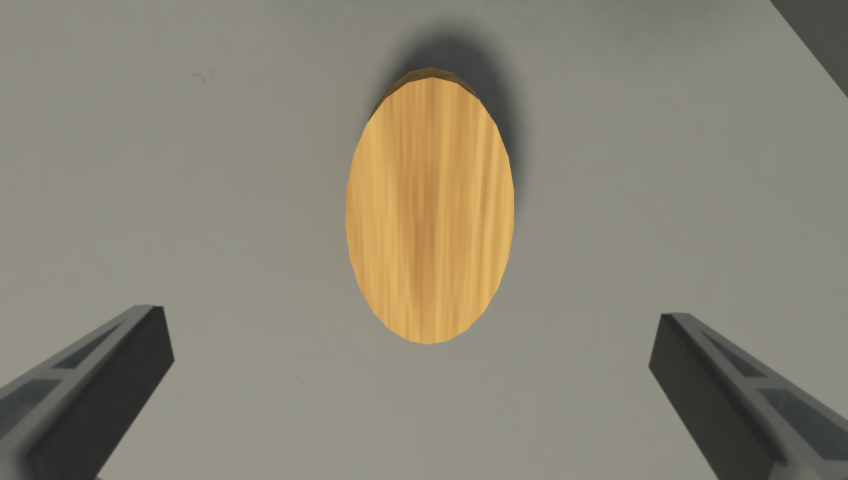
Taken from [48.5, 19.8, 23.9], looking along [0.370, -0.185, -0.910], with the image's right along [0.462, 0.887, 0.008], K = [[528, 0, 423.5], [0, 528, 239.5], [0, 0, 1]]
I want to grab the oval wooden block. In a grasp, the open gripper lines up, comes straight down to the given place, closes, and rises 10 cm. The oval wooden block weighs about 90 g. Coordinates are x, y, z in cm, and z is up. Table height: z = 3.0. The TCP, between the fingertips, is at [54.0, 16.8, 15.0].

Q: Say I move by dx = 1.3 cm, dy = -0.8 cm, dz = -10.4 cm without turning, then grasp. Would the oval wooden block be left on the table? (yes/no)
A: no

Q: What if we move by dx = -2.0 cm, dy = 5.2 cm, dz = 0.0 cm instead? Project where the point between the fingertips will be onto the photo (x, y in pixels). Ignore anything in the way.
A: [627, 131]

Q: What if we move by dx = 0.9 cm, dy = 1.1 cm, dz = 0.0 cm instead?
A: [479, 347]
